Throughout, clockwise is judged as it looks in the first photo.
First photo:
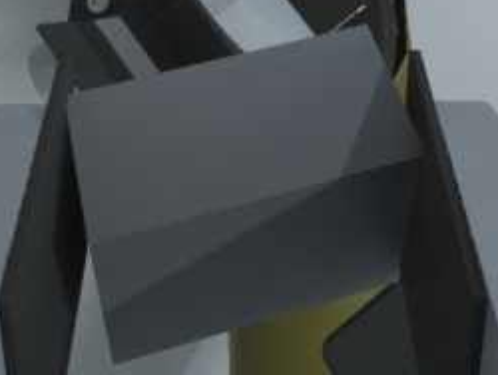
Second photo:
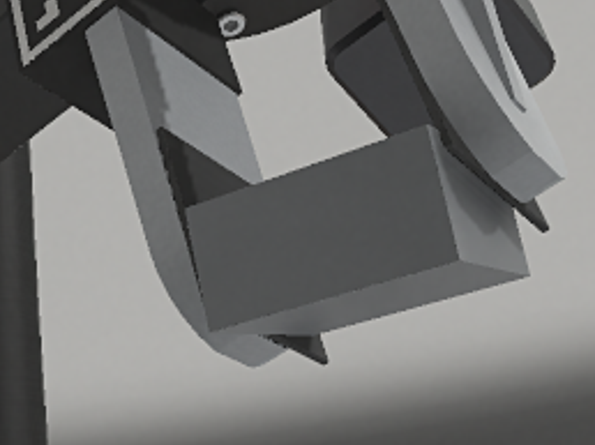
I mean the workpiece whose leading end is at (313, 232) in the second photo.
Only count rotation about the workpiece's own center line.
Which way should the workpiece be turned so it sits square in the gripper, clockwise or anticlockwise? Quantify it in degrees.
15° clockwise
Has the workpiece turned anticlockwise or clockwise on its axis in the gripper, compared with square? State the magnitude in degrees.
15° anticlockwise
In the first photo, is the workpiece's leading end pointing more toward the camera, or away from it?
Away
